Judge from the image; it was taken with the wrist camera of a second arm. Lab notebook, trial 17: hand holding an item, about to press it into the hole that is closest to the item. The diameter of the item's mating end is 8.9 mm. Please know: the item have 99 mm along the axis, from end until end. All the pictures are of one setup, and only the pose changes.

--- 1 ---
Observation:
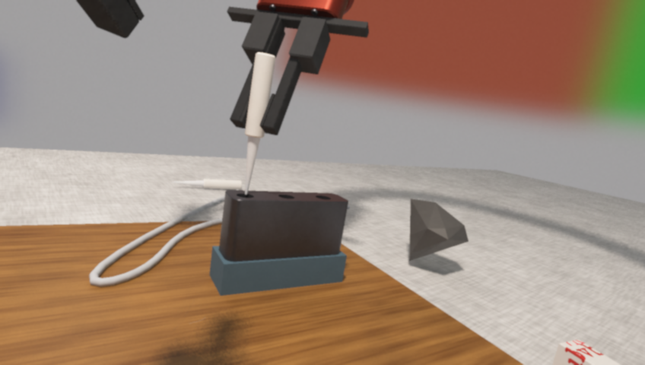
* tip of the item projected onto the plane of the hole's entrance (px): x=246, y=194
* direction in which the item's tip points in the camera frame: [-0.18, 0.97, 0.19]

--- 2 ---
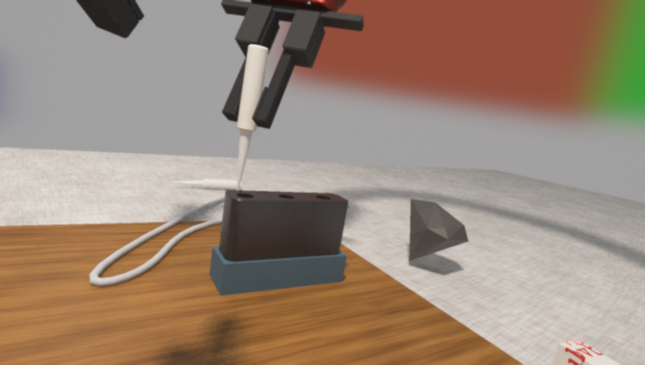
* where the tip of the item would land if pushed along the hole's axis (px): x=237, y=193
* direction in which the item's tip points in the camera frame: [-0.19, 0.96, 0.19]

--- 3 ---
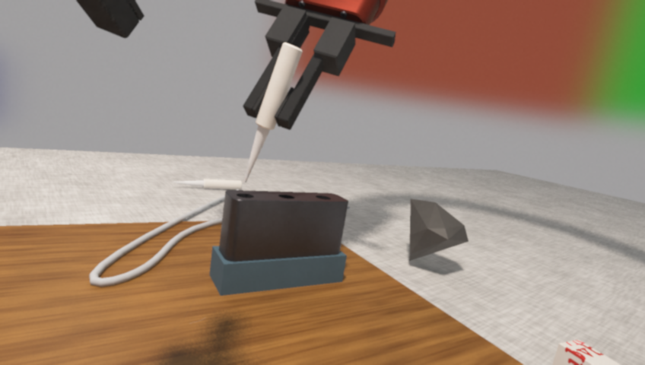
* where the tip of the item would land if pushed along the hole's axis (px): x=243, y=194
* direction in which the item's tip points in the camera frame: [-0.37, 0.90, 0.25]

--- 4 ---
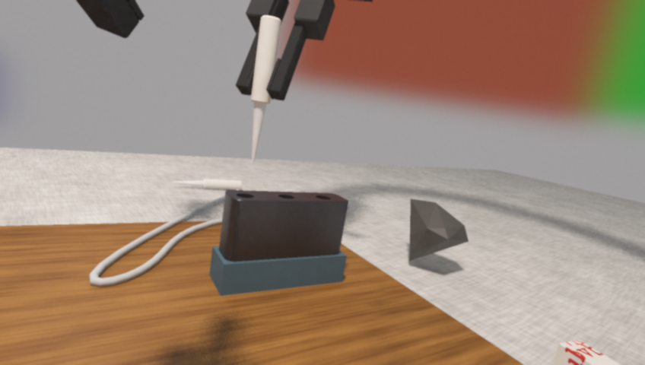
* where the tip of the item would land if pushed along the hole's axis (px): x=248, y=194
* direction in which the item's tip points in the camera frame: [-0.16, 0.97, 0.19]

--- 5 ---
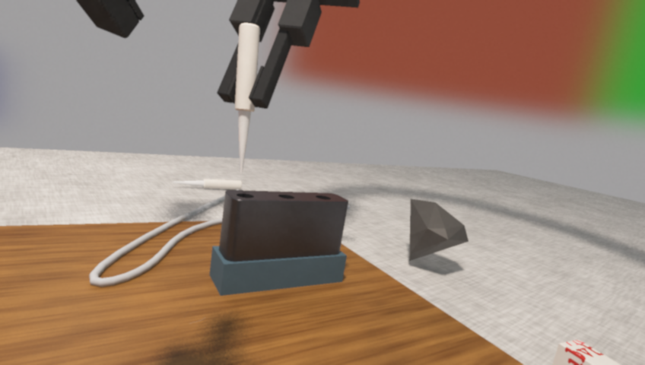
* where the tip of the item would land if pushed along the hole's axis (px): x=238, y=195
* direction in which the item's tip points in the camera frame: [-0.09, 0.99, 0.13]

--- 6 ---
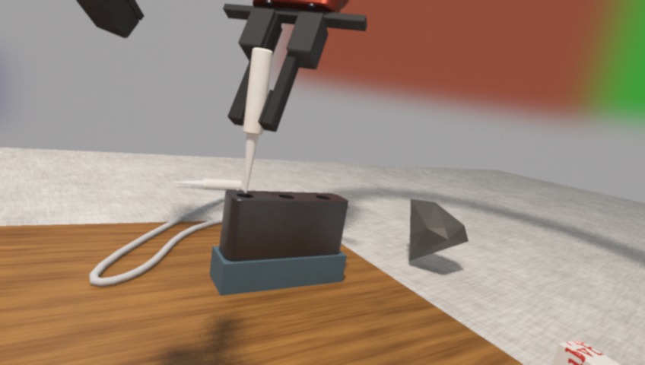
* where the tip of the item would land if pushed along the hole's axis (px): x=245, y=195
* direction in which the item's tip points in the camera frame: [-0.16, 0.97, 0.18]

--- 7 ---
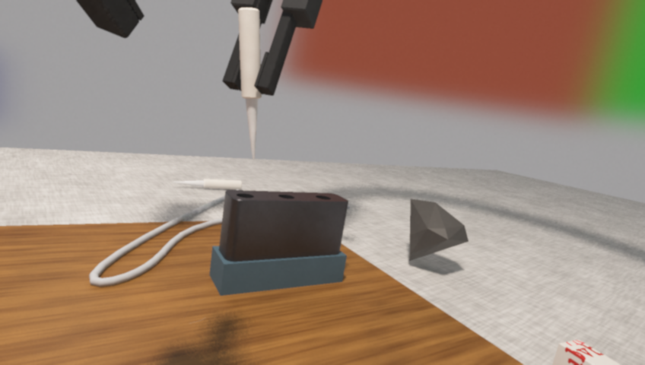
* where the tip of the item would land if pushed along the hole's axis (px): x=249, y=194
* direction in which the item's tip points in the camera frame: [-0.02, 0.96, 0.27]

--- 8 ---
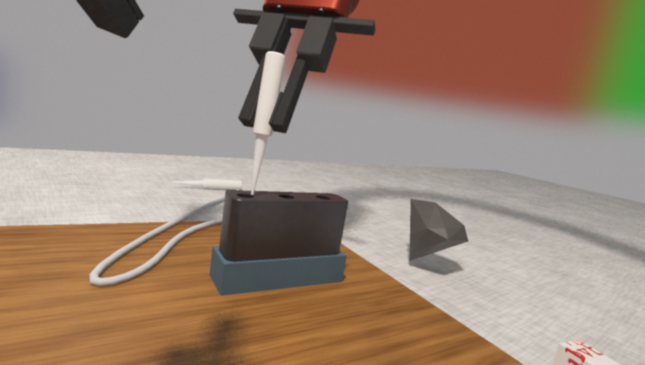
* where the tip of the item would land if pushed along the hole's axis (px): x=251, y=197
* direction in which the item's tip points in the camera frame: [-0.18, 0.98, 0.10]
